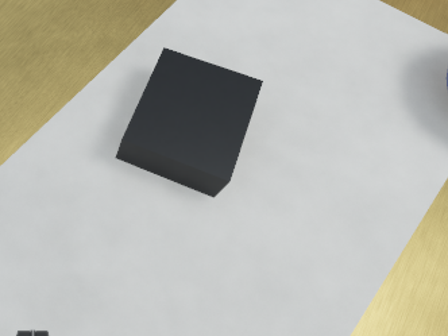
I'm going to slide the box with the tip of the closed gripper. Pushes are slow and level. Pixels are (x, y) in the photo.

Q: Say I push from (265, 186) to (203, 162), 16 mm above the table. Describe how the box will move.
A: It slides, and turns clockwise by about 15° (seen from above).
